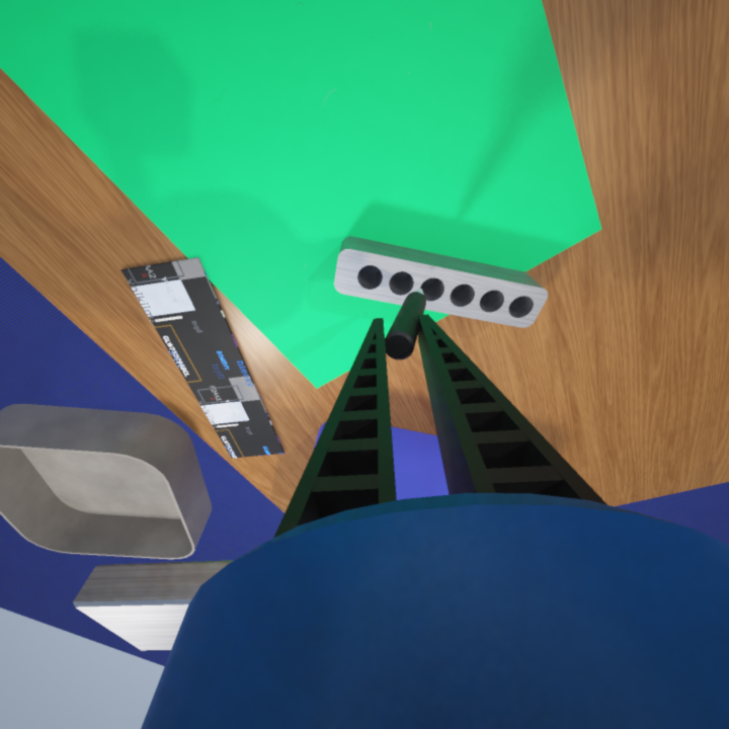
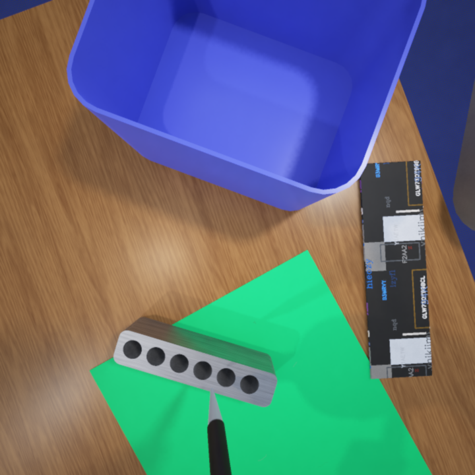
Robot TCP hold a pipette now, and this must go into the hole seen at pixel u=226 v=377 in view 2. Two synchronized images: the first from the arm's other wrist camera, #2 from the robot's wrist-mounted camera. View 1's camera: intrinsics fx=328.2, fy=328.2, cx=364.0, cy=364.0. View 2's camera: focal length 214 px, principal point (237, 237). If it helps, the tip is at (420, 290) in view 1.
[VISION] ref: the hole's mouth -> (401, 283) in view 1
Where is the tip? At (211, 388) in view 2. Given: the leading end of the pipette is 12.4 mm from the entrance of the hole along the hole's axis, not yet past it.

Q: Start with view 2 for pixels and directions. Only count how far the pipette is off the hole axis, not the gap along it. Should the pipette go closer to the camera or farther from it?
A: Closer
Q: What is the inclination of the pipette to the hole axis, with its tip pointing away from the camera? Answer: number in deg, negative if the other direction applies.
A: -8.9
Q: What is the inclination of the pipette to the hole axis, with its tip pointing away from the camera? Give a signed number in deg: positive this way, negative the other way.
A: -8.9
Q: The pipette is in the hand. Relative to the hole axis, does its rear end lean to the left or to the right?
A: right
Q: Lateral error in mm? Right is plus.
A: -9.6 mm
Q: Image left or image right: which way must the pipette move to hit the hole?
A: Image right
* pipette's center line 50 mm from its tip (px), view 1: (410, 316)
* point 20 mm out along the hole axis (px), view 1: (404, 297)
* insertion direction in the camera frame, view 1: [0.01, -0.57, 0.82]
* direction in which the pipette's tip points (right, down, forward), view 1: [0.24, -0.42, 0.87]
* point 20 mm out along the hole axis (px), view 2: (224, 396)
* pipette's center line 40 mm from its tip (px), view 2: (218, 452)
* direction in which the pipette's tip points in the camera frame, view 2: [-0.21, -0.18, 0.96]
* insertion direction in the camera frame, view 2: [0.00, 0.00, 1.00]
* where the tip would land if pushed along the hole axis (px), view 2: (213, 377)
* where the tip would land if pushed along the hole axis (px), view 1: (417, 282)
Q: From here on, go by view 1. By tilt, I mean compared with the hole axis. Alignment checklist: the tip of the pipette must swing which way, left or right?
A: left
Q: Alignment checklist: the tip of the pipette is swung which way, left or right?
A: right
